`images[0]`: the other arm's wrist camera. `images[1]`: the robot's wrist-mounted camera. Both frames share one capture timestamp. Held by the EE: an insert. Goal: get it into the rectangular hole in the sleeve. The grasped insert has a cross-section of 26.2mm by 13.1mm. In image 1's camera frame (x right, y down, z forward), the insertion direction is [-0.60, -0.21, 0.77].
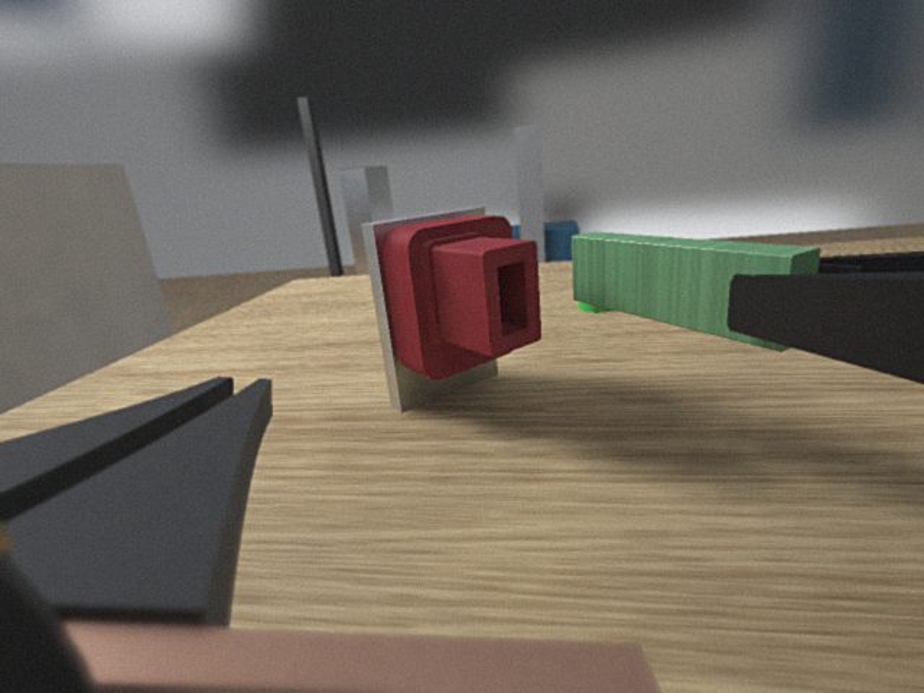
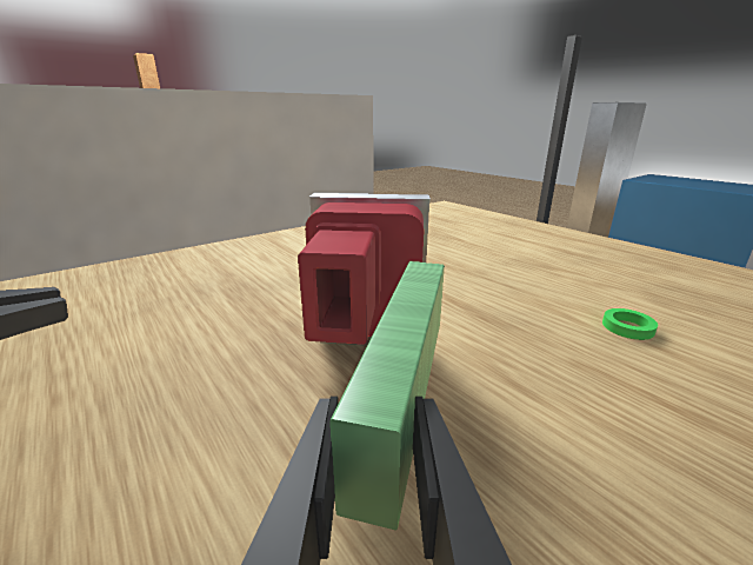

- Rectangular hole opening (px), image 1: (515, 299)
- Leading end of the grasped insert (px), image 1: (584, 266)
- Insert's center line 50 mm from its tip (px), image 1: (691, 283)
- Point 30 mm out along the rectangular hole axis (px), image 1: (577, 311)
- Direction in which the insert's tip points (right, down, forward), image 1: [-0.48, -0.25, 0.84]
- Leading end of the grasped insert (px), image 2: (424, 294)
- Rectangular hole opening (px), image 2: (333, 300)
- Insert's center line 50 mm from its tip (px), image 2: (399, 373)
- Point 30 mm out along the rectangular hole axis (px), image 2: (315, 340)
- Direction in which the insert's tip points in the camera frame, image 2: [0.25, -0.39, 0.89]
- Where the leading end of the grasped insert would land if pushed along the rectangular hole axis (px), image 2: (424, 291)
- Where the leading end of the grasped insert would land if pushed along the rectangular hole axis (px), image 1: (578, 265)
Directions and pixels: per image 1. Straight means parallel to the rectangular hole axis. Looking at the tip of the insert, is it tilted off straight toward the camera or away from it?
Away
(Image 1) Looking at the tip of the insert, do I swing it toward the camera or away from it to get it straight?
Toward
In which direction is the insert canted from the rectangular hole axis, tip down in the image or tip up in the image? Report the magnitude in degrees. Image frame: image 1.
Up, 2.6 degrees
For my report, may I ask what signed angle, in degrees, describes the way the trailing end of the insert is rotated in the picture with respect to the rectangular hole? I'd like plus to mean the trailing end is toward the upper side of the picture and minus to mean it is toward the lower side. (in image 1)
-2.6°
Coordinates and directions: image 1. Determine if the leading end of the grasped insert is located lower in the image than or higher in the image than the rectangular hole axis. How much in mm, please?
Higher, 16 mm
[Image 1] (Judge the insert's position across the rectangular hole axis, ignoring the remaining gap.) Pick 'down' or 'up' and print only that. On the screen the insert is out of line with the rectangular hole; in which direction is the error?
up
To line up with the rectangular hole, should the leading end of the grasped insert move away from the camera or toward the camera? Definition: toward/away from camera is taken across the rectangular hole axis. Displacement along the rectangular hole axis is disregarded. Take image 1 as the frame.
Toward
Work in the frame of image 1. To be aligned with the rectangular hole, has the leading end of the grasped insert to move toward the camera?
Yes
